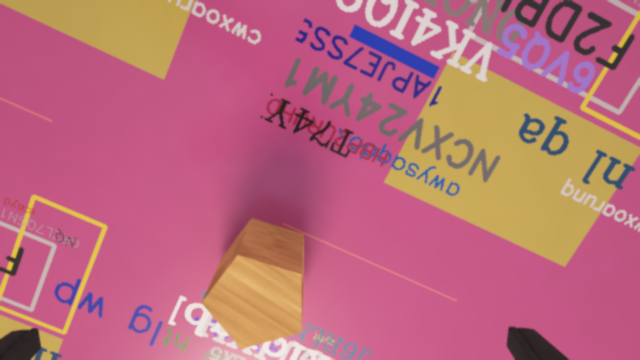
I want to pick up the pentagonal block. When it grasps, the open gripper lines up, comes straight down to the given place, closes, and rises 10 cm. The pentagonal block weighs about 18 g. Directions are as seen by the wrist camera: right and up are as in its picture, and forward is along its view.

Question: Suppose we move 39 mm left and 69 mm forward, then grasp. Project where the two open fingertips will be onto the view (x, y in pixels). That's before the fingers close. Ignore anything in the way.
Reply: (41, 277) and (332, 276)

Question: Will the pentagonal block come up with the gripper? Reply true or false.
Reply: true
